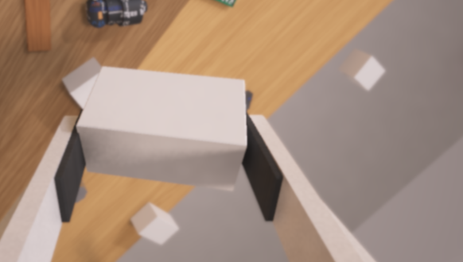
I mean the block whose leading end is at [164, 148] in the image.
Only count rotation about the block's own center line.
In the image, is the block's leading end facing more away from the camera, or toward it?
away
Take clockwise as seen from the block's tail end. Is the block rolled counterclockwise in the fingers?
no
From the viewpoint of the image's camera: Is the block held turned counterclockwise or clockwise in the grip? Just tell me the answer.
clockwise
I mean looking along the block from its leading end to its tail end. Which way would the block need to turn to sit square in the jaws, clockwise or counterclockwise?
clockwise
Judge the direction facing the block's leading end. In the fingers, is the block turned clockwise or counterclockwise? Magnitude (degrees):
counterclockwise, 9.6 deg
